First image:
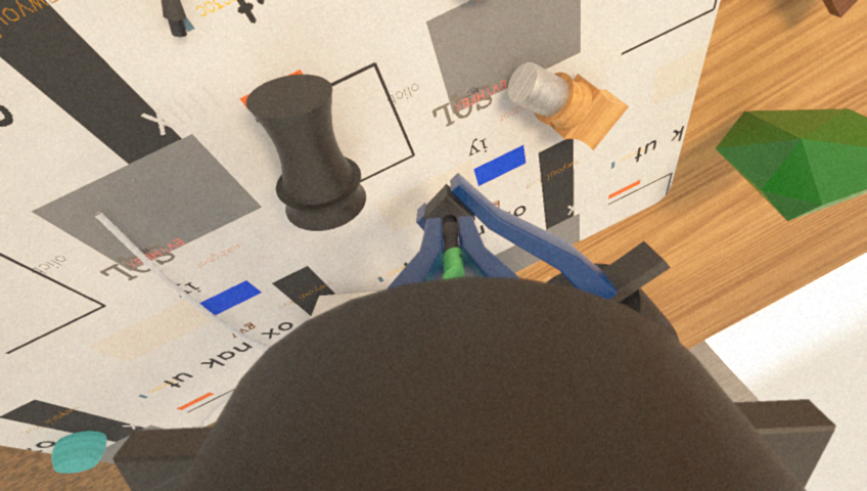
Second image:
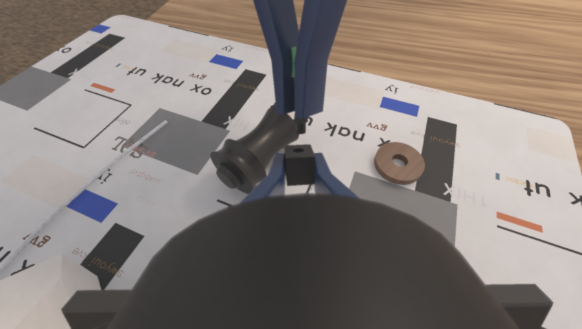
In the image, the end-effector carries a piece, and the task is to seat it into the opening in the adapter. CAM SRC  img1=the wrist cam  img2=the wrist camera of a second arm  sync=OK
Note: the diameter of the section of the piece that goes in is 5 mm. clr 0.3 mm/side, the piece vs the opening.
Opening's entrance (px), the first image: [449, 221]
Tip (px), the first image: [449, 224]
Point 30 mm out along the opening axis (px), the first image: [452, 255]
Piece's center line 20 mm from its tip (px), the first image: [451, 247]
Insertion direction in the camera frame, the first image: [-0.01, -0.43, 0.90]
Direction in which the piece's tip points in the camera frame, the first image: [-0.01, -0.43, 0.90]
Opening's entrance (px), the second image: [298, 150]
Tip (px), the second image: [300, 132]
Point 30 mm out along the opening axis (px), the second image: [297, 89]
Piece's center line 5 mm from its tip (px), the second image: [300, 123]
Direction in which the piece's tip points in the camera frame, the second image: [0.02, 0.91, 0.41]
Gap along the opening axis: 8.6 mm
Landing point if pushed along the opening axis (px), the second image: [301, 148]
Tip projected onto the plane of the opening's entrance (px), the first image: [449, 215]
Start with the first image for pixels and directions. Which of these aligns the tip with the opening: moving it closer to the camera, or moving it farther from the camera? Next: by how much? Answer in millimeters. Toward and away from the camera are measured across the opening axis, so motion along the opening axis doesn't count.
2.4 mm farther
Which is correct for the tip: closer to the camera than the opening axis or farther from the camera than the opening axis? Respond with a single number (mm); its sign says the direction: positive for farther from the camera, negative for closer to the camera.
-2.4
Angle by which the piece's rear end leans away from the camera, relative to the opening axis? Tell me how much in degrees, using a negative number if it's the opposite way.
0
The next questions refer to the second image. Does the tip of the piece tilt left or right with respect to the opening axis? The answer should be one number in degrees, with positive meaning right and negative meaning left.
0
